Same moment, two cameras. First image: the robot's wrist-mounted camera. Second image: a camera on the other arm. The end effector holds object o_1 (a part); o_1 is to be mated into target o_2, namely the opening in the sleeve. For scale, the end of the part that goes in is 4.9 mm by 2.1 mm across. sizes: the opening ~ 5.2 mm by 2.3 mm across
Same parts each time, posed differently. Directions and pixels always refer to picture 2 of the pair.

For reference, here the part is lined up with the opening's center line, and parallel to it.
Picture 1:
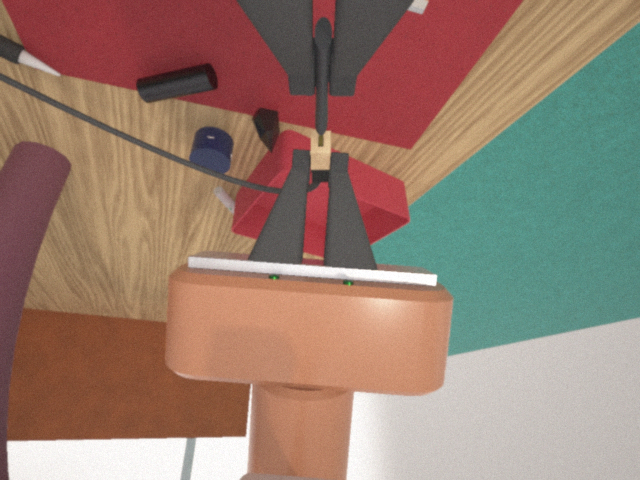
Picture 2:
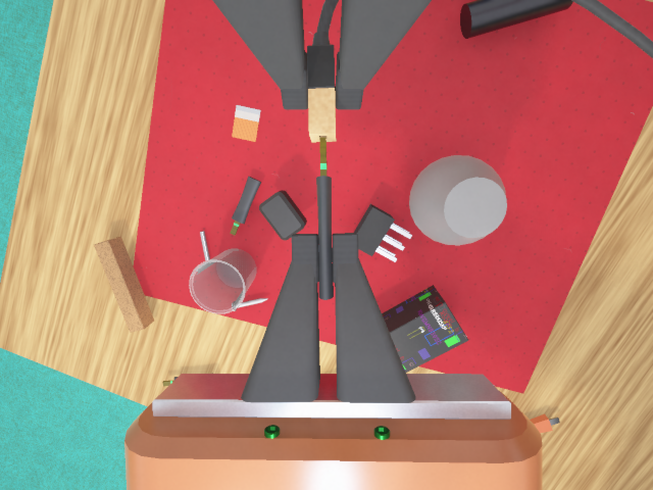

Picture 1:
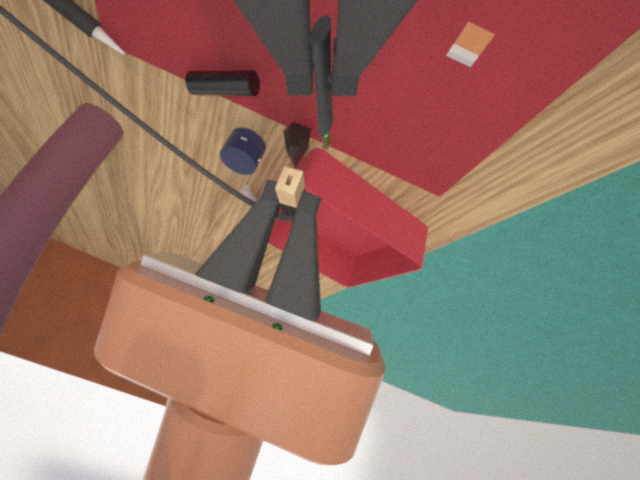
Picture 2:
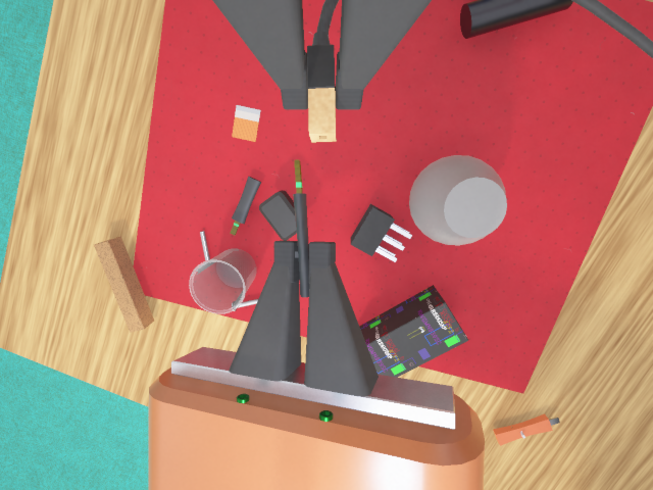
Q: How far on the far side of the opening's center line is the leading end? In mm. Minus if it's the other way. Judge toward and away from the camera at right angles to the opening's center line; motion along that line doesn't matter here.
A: 21
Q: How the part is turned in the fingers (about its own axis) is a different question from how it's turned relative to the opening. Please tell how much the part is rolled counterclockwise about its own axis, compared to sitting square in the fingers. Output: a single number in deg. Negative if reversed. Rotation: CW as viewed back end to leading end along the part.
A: -17
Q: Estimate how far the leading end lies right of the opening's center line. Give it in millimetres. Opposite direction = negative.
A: -10

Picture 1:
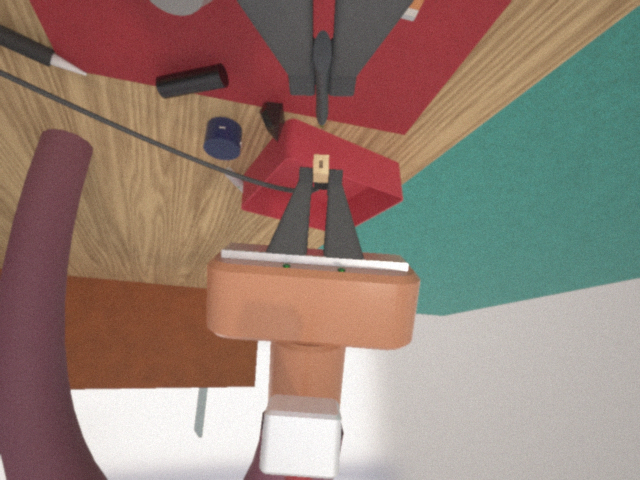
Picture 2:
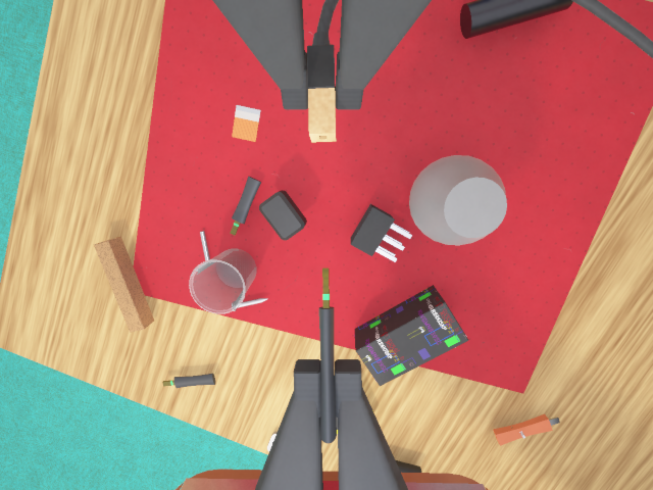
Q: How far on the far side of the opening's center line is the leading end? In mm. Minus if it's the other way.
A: 0
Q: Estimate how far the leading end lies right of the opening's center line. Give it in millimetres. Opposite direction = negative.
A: 0
